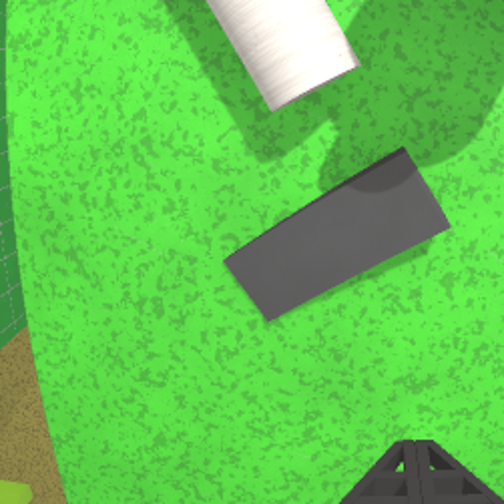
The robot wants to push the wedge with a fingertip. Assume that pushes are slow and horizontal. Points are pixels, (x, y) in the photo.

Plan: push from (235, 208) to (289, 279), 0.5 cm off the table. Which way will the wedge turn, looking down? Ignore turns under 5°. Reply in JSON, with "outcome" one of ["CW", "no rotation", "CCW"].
{"outcome": "CCW"}
